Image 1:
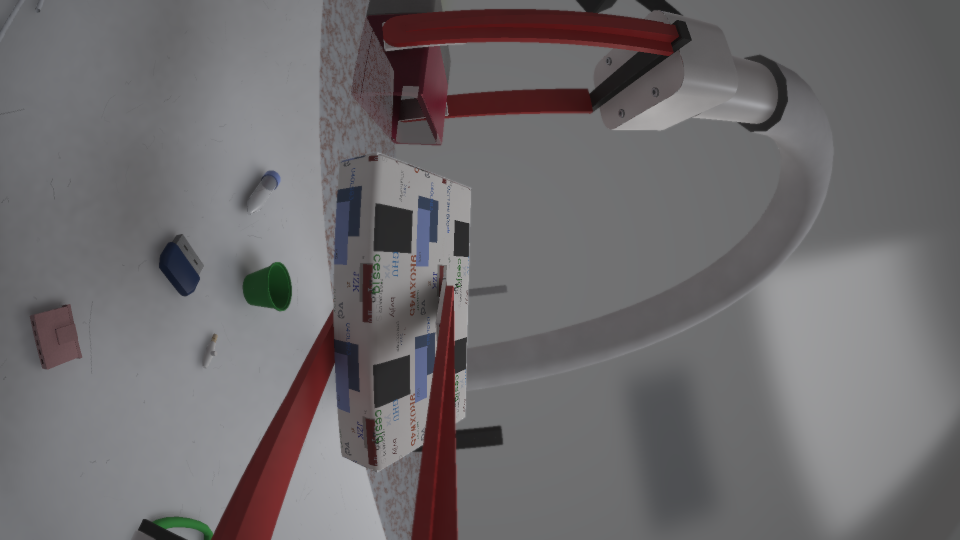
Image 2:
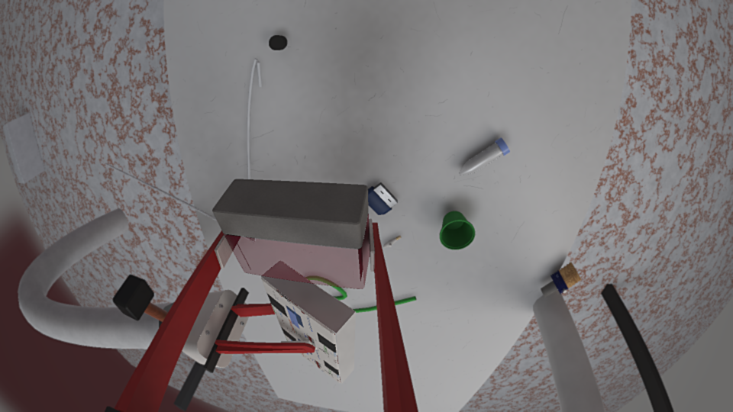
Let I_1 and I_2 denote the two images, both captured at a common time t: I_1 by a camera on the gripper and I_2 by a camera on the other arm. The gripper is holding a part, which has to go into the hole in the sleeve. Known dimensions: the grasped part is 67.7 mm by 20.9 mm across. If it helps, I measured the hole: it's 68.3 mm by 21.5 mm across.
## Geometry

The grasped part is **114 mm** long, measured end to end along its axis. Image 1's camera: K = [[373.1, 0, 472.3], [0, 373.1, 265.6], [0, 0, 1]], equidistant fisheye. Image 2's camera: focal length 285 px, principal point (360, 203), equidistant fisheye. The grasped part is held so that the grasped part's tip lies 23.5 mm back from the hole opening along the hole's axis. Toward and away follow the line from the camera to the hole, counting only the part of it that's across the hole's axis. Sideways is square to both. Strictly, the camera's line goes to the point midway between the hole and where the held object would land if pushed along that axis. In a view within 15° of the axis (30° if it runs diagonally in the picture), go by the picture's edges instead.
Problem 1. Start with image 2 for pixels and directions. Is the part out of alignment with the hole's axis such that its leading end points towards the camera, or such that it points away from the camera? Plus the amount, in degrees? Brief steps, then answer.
Leading end at (304, 293)
50 mm back along its center line: (312, 328)
If it were straight, that would be at (317, 325)
The difference has a component of 0.9 px towards the camera
At about 1.13 px/mm, that's 0.9 / 1.13 = 0.8 mm
Its back end leans asin(0.8 / 50) = 1° that way, so its leading end points away from the camera
=> 1° away

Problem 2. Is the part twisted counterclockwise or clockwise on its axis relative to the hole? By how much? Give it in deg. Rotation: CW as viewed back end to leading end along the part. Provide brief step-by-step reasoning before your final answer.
Across its leading end, its midline runs from (294, 302) to (314, 284)
Matched to the hole, that would run from (300, 305) to (308, 281)
So it's rolled about 27° counterclockwise
=> 27° counterclockwise

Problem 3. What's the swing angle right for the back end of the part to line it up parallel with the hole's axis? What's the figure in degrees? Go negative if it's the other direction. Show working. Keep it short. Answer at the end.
Leading end at (304, 293)
50 mm back along its center line: (312, 328)
If it were straight, that would be at (317, 325)
The difference has a component of 5.2 px left
At about 1.27 px/mm, that's 5.2 / 1.27 = 4.1 mm
Its back end leans asin(4.1 / 50) = 5° that way, so its leading end points right
=> 5

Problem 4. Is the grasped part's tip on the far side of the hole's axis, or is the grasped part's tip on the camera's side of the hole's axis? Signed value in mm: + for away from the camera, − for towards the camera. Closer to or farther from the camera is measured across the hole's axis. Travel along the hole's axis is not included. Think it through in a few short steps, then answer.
Image 2: leading end at (304, 293), hole at (305, 263)
Image 1: leading end at (413, 174), hole at (404, 124)
Let g be the gap along the axis, d the offset away from image 2's camera, and s the offset to the right in image 2
s ≈ -6.7 mm
In image 2 it looks 18.2 mm out along the axis: 0.63 g - 0.78 d - 0.02 s = 18.2
In image 1 it looks 21.0 mm out along the axis: 0.96 g - 0.09 d + 0.28 s = 21.0
Solving: g = 23.4 mm, d = -4.2 mm
=> -4.2

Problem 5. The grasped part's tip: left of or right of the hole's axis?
left

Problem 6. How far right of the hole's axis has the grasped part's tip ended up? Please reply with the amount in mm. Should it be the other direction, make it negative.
-6.7

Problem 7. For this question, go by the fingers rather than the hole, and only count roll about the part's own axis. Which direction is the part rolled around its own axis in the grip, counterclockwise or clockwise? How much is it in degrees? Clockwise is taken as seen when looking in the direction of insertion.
27° counterclockwise

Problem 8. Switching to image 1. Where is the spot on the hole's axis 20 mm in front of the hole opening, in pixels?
(399, 167)

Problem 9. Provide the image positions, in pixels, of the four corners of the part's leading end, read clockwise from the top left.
(339, 160), (376, 151), (470, 187), (438, 190)

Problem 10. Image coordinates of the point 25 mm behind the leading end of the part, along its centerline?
(410, 233)

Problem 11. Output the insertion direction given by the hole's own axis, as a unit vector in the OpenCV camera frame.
[0.08, -0.99, -0.07]

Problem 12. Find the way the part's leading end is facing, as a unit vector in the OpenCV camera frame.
[0.03, -1.00, 0.00]

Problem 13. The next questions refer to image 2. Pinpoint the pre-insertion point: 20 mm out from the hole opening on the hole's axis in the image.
(311, 282)

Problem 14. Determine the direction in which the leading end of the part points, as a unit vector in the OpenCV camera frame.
[0.03, -0.78, -0.62]

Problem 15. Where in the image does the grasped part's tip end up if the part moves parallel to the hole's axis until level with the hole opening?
(296, 272)

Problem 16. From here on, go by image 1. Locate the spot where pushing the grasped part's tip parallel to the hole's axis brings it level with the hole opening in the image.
(418, 122)
